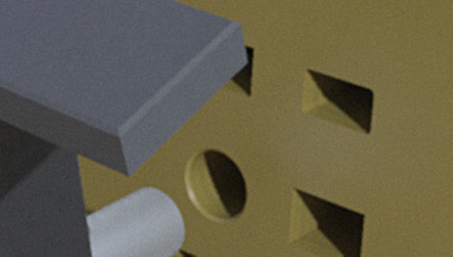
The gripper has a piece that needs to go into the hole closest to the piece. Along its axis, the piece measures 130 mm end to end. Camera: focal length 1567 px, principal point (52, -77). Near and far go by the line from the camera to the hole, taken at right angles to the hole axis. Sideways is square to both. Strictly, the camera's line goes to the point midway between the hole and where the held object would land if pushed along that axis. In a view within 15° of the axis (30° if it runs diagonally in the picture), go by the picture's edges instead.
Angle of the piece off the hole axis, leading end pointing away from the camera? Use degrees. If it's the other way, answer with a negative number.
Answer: 1

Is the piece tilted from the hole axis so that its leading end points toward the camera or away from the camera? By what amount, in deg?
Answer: Away, 1°

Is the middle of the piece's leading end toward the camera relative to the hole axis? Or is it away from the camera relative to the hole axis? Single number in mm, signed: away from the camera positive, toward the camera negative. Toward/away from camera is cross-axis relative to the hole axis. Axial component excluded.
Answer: 0.8

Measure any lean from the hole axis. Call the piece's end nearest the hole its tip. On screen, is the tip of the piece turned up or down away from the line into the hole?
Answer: up

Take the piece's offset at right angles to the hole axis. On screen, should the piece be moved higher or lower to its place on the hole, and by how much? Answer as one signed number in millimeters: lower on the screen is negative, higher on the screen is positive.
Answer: +1.0 mm

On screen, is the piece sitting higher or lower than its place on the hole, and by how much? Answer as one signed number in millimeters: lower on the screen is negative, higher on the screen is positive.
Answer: -1.0 mm

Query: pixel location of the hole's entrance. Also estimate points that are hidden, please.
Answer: (215, 185)

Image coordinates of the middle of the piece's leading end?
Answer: (159, 219)

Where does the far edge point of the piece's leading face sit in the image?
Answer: (141, 229)

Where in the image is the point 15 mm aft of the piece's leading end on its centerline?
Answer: (106, 248)

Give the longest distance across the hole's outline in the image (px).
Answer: 73 px

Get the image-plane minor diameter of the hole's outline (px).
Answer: 52 px

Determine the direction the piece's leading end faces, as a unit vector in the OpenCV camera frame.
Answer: [0.65, -0.19, 0.73]

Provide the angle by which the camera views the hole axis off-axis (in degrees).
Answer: 42°

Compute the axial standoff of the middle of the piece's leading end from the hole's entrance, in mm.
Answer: 16.4 mm

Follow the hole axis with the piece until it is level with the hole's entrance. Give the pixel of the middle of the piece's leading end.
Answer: (215, 192)
